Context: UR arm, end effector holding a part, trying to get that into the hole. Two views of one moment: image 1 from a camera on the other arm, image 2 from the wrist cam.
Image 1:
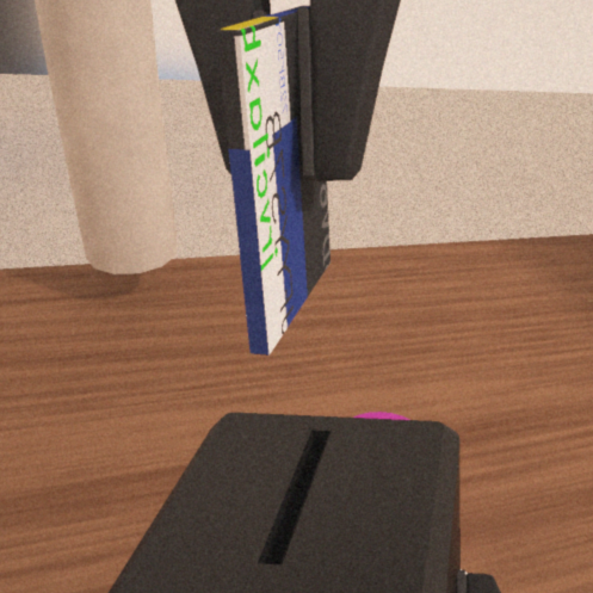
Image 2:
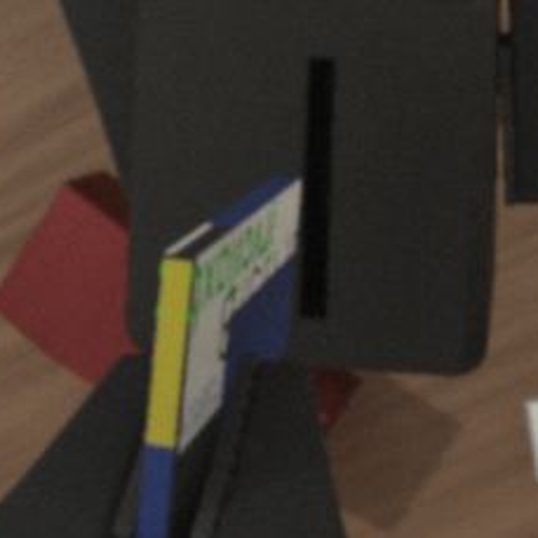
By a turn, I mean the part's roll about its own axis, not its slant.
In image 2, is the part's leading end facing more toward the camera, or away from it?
away
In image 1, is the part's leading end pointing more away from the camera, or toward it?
away
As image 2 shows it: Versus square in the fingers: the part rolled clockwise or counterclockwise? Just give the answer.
clockwise
